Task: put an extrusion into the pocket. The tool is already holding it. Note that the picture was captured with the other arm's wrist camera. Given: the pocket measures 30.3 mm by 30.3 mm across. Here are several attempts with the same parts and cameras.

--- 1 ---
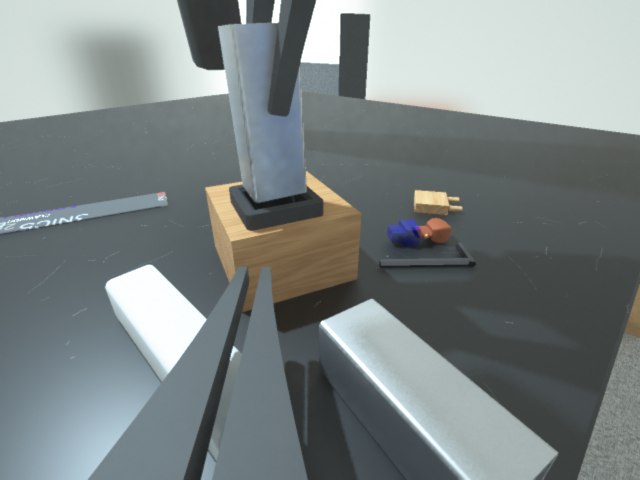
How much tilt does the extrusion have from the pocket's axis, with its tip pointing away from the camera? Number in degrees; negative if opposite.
1

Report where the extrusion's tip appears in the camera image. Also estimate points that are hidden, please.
(273, 187)

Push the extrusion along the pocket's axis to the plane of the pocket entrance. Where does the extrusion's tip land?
(274, 193)

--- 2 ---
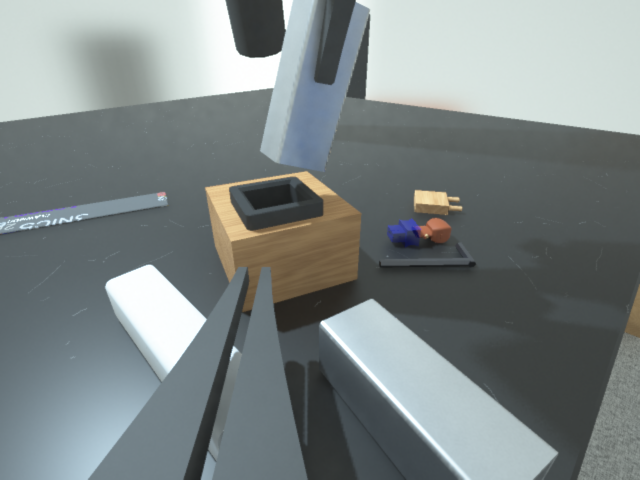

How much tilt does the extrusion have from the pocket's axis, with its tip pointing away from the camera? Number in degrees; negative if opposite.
-8

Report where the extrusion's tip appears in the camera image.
(291, 161)

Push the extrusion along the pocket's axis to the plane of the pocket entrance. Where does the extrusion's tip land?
(292, 189)

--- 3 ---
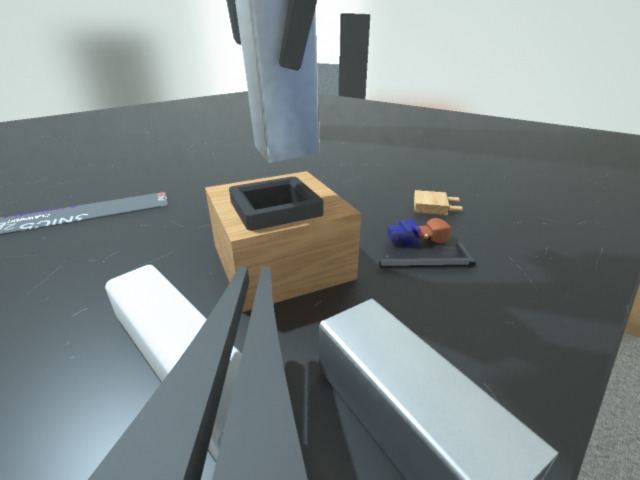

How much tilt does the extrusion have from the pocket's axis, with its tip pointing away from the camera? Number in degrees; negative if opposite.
5

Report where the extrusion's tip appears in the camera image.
(286, 148)

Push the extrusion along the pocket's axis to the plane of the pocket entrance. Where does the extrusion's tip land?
(288, 187)

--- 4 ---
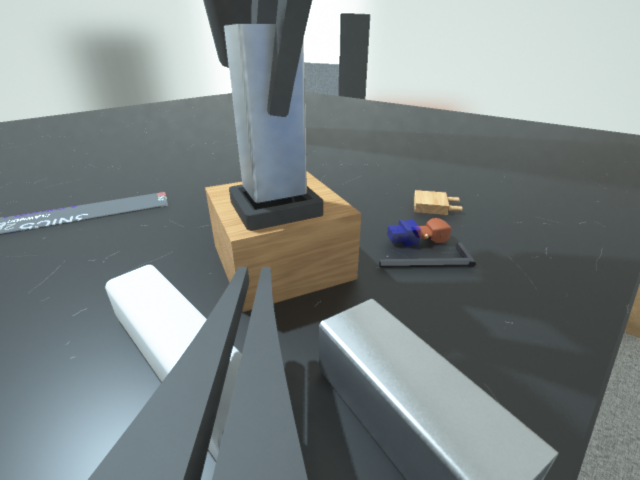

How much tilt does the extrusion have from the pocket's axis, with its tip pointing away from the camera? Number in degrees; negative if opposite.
0

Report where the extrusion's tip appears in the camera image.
(273, 188)

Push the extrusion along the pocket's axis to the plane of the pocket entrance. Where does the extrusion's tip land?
(274, 193)

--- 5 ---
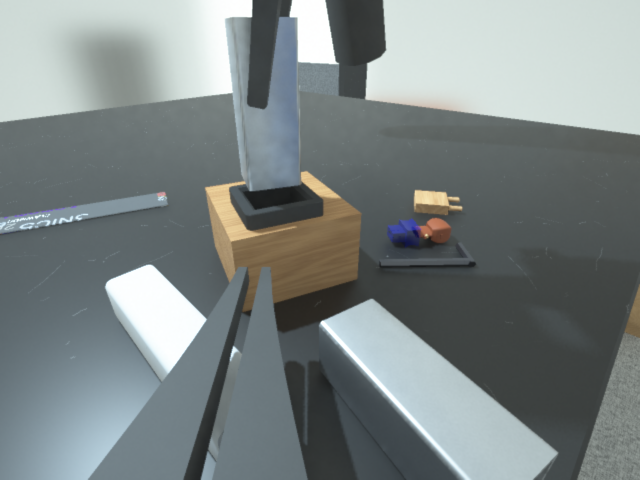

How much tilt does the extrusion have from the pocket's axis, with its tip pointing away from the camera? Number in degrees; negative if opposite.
1

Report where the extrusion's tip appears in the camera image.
(270, 178)

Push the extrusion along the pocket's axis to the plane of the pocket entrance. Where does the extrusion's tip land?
(271, 188)

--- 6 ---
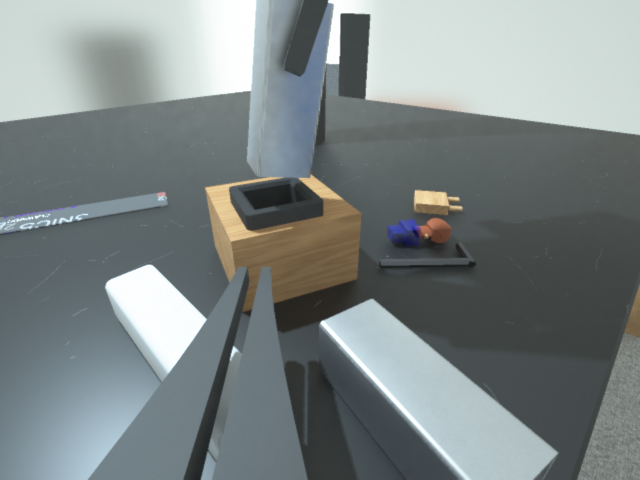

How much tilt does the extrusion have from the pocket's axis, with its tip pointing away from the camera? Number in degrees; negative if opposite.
-2

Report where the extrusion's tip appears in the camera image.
(277, 168)

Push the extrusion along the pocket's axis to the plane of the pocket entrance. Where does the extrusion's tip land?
(279, 191)

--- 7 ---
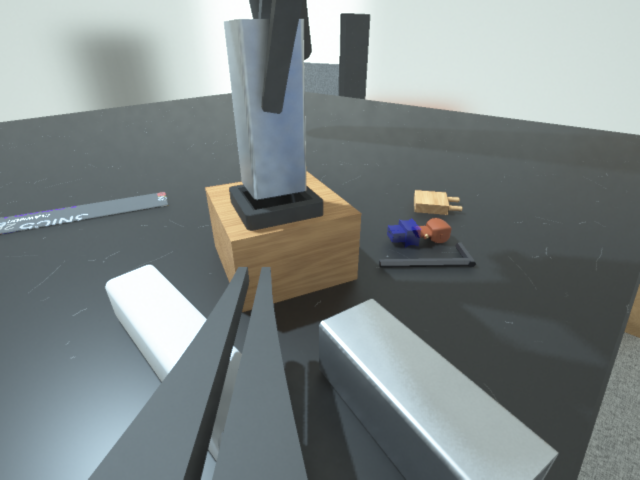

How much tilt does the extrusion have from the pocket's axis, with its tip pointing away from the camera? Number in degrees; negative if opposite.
0

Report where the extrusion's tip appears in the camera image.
(273, 185)

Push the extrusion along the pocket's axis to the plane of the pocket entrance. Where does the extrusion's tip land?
(273, 193)
